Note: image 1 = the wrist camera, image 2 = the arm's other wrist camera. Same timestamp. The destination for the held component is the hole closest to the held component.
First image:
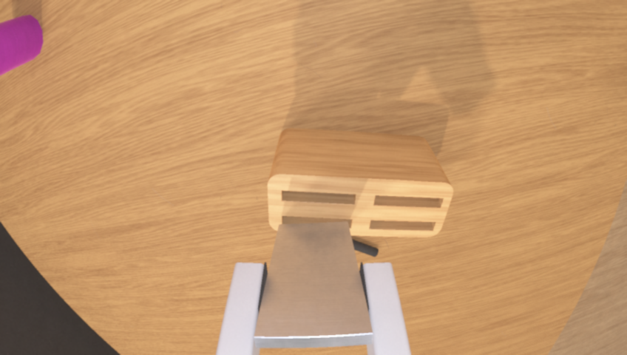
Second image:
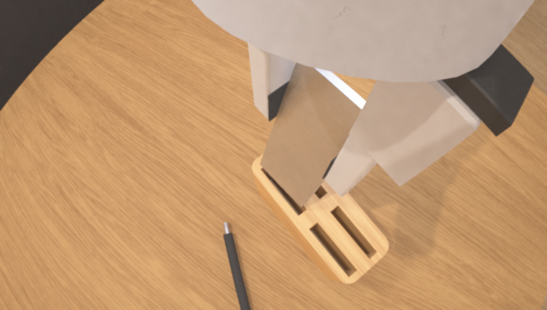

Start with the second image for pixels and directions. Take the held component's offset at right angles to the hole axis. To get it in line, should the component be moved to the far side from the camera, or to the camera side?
To the camera side, 2.3 mm.

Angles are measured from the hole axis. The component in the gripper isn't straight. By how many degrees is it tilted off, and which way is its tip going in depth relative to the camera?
10°, tip toward the camera

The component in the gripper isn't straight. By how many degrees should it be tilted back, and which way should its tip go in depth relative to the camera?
10°, tip away from the camera

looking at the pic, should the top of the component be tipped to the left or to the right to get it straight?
left

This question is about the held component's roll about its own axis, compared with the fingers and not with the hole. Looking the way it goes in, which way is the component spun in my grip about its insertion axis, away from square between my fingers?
Counterclockwise

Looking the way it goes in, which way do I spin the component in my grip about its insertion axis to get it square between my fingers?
Clockwise

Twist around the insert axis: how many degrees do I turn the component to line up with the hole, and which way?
5°, clockwise
